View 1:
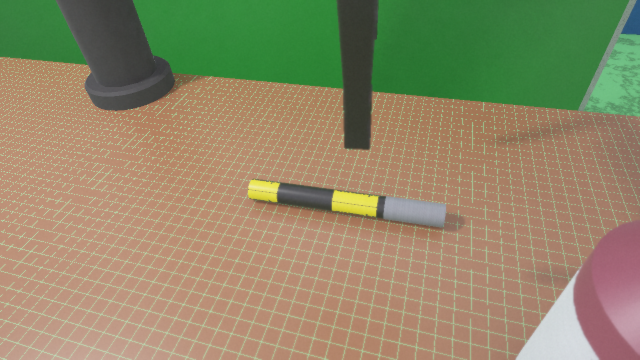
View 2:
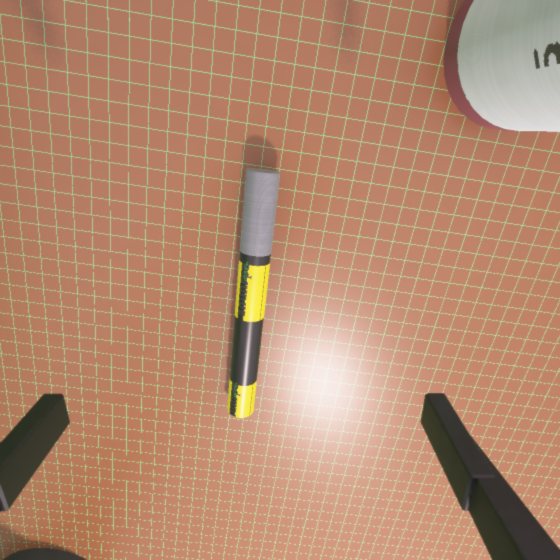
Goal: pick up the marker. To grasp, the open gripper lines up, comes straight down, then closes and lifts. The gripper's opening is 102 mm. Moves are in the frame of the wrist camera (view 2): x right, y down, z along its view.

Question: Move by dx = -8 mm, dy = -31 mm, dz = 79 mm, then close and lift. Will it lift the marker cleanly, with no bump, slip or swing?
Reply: No

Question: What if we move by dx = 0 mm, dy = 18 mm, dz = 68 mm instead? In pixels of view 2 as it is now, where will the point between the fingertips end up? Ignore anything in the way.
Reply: (258, 398)

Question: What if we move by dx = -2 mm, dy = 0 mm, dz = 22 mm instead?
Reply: (246, 386)
